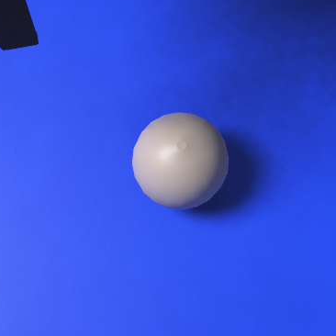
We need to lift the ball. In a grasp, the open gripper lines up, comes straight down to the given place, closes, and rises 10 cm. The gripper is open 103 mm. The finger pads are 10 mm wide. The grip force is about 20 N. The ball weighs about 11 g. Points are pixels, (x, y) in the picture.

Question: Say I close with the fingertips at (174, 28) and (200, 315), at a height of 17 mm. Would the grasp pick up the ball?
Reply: Yes.
